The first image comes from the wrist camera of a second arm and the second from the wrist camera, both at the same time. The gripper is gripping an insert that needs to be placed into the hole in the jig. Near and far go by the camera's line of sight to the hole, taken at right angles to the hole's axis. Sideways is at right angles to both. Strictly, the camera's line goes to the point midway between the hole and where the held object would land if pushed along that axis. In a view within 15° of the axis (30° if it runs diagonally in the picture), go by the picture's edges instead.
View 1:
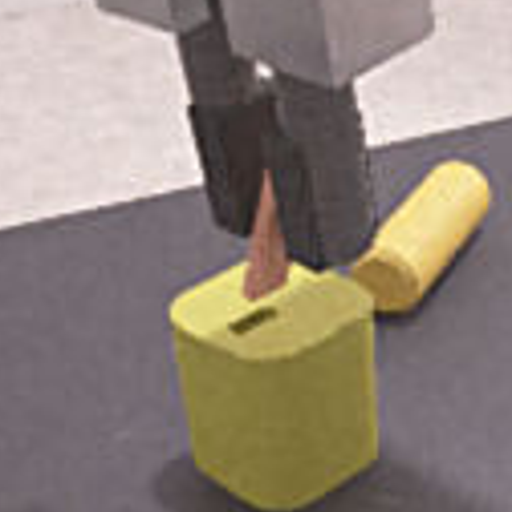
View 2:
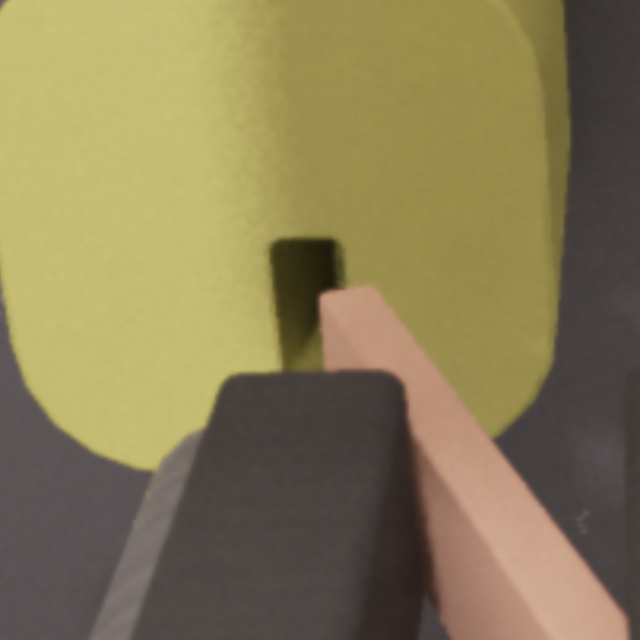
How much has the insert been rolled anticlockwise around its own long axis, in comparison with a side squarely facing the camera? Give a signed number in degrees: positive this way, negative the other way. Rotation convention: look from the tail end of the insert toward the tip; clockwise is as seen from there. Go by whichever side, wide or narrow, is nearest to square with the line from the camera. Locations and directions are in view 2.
-26
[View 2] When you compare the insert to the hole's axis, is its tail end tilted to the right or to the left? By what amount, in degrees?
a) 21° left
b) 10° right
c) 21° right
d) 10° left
c
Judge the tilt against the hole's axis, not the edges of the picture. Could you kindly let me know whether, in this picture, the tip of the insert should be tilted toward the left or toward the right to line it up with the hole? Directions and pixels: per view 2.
The tip should be tilted toward the right.
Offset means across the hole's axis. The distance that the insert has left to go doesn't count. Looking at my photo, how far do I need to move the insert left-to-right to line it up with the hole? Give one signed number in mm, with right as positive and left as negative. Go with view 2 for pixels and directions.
-3 mm
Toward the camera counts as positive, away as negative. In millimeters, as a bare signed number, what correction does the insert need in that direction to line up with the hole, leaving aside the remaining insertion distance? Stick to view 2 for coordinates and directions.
-2
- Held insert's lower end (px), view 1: (263, 288)
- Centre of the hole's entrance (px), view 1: (252, 319)
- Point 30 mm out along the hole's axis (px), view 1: (236, 183)
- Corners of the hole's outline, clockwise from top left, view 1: (224, 326), (264, 304), (280, 312), (240, 334)
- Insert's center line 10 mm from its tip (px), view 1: (272, 253)
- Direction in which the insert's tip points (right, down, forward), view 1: [-0.20, 0.55, 0.81]
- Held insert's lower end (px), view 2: (353, 360)
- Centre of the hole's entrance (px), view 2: (312, 317)
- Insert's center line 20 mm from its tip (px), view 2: (455, 515)
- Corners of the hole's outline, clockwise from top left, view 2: (266, 241), (341, 238), (356, 390), (284, 393)
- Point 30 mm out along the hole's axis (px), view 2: (215, 566)
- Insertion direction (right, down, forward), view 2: [-0.04, -0.33, 0.94]
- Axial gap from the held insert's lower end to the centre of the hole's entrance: 8 mm
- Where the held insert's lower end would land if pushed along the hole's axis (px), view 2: (370, 305)
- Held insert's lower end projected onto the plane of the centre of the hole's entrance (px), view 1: (267, 324)
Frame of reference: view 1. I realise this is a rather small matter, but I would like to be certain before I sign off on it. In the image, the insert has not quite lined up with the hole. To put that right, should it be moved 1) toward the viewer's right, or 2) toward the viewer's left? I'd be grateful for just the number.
2
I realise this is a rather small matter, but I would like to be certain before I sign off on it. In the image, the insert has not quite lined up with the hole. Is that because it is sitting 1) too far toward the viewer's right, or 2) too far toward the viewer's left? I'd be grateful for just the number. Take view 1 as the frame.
1
